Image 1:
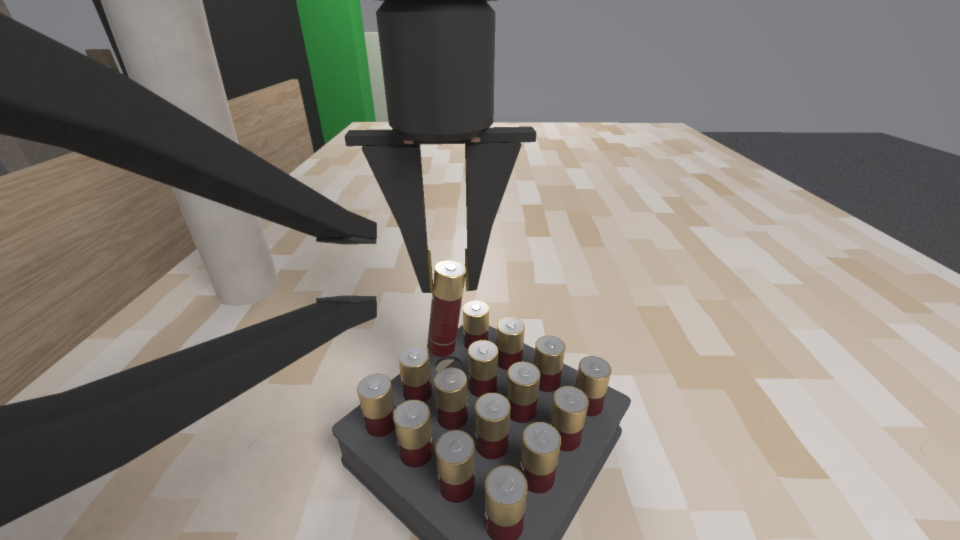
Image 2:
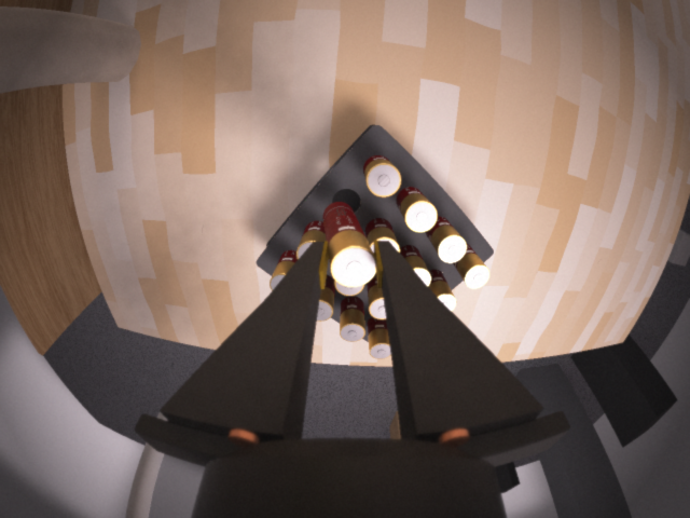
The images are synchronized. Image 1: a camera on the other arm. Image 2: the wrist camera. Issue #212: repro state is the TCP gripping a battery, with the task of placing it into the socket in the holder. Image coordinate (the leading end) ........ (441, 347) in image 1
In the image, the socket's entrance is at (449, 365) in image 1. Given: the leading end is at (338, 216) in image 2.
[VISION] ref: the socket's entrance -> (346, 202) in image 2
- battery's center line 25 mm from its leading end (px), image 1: (444, 321)
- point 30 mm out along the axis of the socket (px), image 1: (447, 336)
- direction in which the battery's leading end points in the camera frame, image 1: [-0.14, 0.85, 0.51]
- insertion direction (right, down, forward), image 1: [0.00, 0.85, 0.53]
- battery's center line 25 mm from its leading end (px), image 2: (342, 230)
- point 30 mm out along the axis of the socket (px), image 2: (345, 216)
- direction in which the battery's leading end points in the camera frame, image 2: [-0.12, -0.46, 0.88]
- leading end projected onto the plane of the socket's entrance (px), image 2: (339, 206)
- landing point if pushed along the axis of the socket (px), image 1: (442, 368)
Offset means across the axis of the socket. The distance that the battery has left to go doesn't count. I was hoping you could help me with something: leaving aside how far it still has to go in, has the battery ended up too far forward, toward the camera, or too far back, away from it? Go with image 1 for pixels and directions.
forward
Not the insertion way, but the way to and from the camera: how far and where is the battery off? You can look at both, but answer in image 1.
2.7 mm too close to the camera
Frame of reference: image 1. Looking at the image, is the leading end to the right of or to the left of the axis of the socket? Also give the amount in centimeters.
0.53 cm left
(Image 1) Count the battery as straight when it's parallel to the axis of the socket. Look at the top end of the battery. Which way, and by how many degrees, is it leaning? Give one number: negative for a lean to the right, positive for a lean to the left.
-8°
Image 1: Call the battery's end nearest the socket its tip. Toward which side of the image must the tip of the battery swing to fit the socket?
Right
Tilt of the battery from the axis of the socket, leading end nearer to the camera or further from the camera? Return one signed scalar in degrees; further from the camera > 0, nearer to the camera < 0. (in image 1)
0
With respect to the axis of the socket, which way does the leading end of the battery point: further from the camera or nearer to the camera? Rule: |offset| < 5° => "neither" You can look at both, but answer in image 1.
neither
